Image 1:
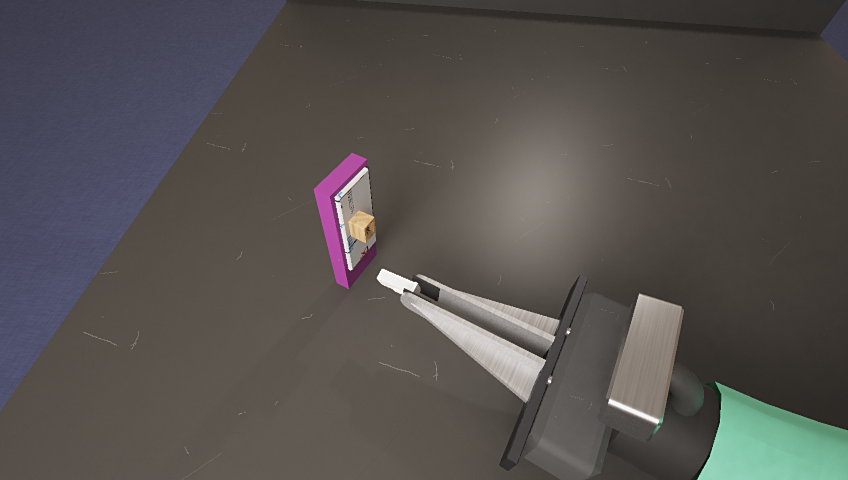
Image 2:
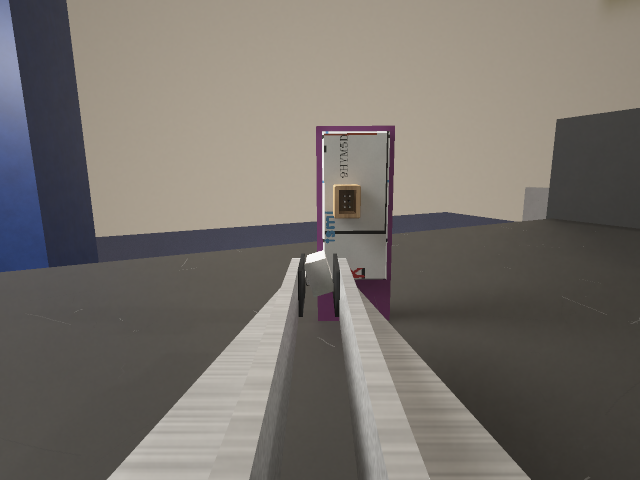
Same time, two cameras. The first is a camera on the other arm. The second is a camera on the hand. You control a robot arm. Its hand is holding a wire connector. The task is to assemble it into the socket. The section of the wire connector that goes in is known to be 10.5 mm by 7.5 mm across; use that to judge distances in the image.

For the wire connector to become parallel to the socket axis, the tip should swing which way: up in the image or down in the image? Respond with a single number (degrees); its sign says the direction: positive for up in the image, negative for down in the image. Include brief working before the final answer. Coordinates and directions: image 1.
Tip at [381, 276]
20 mm back along its center line: [406, 287]
If it were straight, that would be at [406, 289]
The difference has a component of 1.6 px up in the image
At about 1.52 px/mm, that's 1.6 / 1.52 = 1.1 mm
Its rear end leans asin(1.1 / 20) = 3° that way, so its tip points down in the image
So: +3

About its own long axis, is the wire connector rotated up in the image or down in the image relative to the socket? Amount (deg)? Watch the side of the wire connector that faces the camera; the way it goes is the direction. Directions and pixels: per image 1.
down, 17°

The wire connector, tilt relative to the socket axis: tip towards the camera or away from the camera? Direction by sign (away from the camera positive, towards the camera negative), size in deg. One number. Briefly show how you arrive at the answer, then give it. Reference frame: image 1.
If it were straight, the wire connector would be seen about 70° from end-on
It's seen about 65° from end-on
Its rear end leans 70 - 65 = 5° towards the camera, so its tip points away from the camera
So: +5

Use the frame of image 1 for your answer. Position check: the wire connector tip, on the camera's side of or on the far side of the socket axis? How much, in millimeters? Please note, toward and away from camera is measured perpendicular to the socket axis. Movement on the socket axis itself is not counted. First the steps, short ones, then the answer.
Tip at [381, 276], socket at [370, 230]
Gap along the axis ≈ 15.8 mm
Pushed straight in, it lands at [362, 266]
Its miss has a component of 8.8 px away from the camera
Scale that way ≈ 0.59 px/mm
Offset = 8.8 / 0.59 = 14.9 mm
So: far side, 14.9 mm

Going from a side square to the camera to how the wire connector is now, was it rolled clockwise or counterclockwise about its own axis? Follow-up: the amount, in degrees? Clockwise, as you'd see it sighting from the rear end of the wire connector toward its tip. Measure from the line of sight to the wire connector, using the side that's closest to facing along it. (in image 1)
Unclear from this view: somewhere between 38° clockwise and 8° clockwise. I'd look again from closer, or from another side.

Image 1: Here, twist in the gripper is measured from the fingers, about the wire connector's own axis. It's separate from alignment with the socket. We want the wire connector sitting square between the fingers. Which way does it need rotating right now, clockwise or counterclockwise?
It needs rotating clockwise, by 17°.

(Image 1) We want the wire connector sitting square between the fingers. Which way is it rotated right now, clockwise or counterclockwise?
Right now it's rotated counterclockwise, by 17°.

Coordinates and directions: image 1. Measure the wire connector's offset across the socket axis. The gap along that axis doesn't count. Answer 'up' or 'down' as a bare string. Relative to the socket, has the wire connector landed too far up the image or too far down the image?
down

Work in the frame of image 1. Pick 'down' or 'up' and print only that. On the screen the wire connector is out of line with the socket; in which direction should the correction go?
up

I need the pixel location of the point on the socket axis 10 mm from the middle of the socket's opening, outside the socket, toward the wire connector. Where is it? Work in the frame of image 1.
[383, 236]

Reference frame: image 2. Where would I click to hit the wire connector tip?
[319, 264]

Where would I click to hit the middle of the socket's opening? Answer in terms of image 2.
[347, 202]

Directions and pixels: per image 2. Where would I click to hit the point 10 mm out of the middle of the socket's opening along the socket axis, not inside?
[349, 204]

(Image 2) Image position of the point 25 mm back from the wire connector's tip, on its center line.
[319, 276]

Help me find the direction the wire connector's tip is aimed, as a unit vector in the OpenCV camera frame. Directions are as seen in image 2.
[0.00, -0.08, 1.00]

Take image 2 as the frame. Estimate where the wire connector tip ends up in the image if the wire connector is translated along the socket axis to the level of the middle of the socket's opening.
[319, 255]

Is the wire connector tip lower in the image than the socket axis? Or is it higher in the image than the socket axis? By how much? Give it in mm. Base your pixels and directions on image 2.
lower, 25.3 mm

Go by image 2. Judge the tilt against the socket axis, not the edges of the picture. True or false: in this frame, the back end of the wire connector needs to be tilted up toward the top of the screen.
False

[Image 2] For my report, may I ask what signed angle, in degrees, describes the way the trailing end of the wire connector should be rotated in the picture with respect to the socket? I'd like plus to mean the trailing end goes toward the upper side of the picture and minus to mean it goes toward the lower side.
-6°
